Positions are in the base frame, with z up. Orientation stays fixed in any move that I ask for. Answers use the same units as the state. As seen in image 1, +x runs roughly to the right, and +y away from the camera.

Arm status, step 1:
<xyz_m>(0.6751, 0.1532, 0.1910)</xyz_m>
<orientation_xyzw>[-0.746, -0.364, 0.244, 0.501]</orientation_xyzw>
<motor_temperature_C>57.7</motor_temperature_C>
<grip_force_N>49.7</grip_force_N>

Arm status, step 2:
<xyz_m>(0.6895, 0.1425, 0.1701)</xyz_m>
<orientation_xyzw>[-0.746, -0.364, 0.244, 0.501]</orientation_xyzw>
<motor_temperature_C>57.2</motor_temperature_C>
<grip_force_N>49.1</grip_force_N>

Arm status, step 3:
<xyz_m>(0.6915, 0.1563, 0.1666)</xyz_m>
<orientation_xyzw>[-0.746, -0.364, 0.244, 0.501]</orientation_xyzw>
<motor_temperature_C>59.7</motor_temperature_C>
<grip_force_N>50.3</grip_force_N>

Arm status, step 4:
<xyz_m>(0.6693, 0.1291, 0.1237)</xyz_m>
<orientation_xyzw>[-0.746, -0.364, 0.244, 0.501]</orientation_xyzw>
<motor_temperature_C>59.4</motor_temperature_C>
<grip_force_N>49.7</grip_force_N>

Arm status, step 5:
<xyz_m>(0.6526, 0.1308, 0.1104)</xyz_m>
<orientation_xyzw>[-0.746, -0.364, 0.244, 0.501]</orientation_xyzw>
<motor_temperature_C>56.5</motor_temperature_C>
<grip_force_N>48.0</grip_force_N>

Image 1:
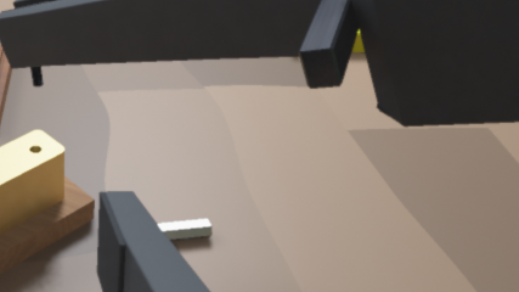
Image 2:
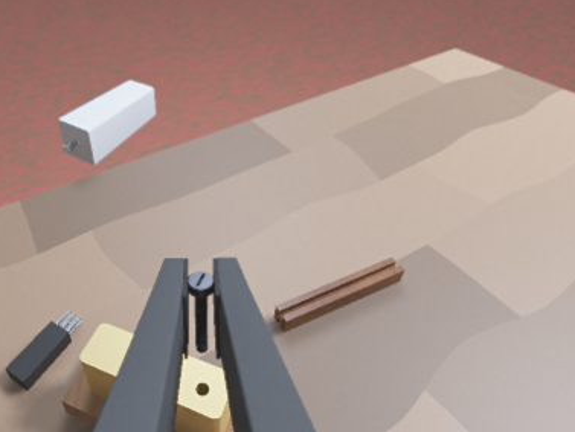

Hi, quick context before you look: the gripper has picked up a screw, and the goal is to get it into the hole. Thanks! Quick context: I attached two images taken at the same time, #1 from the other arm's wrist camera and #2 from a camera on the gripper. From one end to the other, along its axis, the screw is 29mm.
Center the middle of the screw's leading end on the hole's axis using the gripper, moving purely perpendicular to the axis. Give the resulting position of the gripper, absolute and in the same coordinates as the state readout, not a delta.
(0.6510, 0.1320, 0.1104)

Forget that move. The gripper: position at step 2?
(0.6895, 0.1425, 0.1701)
